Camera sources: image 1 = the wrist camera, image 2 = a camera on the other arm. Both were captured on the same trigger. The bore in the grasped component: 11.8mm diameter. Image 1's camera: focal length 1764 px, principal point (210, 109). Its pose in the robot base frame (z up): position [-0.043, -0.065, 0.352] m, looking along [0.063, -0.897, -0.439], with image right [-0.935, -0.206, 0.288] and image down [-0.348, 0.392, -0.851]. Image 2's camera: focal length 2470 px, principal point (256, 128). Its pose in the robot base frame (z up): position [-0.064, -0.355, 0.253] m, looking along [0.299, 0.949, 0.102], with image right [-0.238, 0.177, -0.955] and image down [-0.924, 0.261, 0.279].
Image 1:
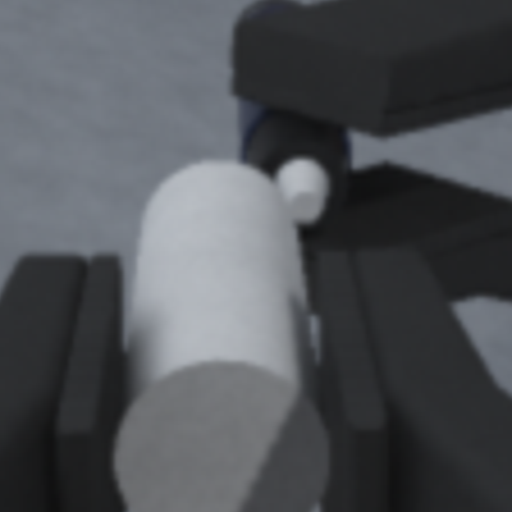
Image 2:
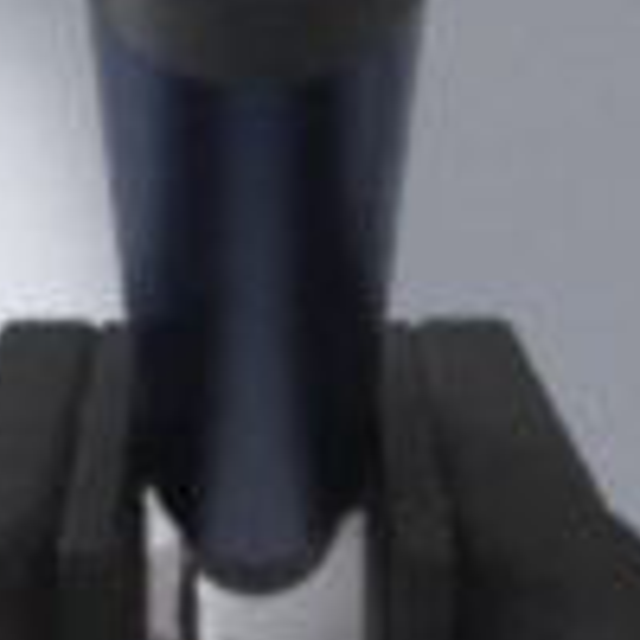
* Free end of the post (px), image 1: (305, 206)
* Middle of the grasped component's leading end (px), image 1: (218, 234)
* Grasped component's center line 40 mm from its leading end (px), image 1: (221, 409)
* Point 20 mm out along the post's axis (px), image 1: (318, 278)
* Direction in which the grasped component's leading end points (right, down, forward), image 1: [0.00, -0.25, 0.97]
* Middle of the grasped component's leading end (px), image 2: (309, 429)
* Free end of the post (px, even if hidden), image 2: (256, 553)
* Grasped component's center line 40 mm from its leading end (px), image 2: (298, 612)
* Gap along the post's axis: 1.0 mm
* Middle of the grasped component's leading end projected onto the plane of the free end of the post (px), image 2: (309, 424)
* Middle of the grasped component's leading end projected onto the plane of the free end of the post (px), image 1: (218, 231)

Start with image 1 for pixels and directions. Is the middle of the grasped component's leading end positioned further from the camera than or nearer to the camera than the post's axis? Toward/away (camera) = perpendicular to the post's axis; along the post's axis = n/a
Further

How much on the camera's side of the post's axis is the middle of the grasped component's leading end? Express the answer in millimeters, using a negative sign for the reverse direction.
-1.7

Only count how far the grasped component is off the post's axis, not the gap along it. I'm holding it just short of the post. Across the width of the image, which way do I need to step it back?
To the right.

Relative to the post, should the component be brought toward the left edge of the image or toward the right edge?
It should be brought toward the right edge.

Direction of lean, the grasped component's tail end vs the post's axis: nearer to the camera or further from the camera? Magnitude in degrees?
0°

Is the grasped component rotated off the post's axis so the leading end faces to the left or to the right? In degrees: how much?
0°
